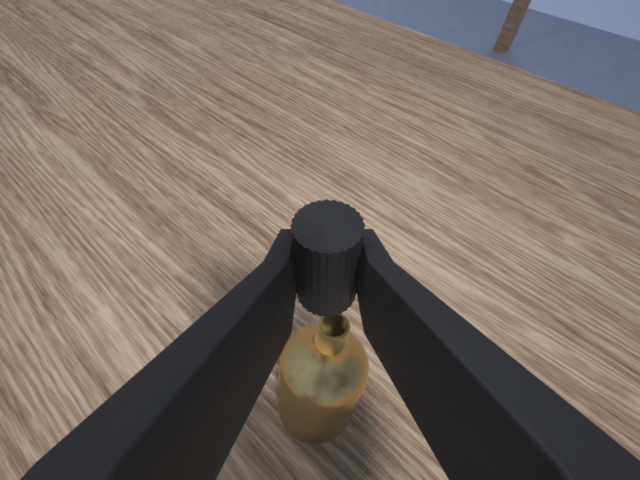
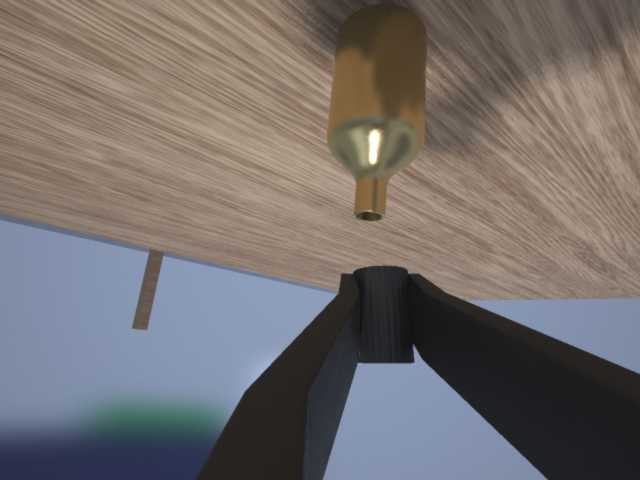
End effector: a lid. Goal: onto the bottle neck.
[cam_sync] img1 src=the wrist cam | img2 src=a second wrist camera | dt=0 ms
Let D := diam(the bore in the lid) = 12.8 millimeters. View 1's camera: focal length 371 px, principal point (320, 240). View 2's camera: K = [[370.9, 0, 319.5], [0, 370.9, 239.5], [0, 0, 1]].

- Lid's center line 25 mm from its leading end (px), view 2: (383, 349)

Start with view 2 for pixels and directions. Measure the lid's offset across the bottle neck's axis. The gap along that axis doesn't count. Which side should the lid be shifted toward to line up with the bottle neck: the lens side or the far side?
the lens side

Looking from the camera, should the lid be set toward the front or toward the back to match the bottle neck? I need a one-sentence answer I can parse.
It should be set toward the front.

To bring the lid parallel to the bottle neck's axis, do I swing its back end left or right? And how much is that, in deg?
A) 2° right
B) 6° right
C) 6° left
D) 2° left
C

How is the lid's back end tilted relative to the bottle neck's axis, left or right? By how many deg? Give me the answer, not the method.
Right, 6°

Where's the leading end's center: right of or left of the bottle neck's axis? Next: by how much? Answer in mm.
Right, 5 mm
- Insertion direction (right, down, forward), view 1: [-0.10, 0.68, 0.72]
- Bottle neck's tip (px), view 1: (334, 324)
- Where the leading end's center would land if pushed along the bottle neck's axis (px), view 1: (320, 323)
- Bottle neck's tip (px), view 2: (369, 216)
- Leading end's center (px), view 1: (326, 290)
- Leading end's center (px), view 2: (379, 272)
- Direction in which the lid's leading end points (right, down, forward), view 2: [0.00, -0.95, 0.31]
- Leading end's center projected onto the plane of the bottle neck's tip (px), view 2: (383, 218)
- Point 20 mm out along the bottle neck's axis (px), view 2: (365, 272)
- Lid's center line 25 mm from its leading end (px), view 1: (327, 235)

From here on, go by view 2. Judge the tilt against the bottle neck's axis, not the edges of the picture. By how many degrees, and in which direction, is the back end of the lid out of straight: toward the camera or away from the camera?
2°, toward the camera

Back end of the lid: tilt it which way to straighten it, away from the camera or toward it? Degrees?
Away from the camera, 2°
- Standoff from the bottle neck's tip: 19 mm

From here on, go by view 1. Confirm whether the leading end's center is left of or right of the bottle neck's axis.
Left

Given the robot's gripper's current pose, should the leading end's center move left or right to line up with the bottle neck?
Right
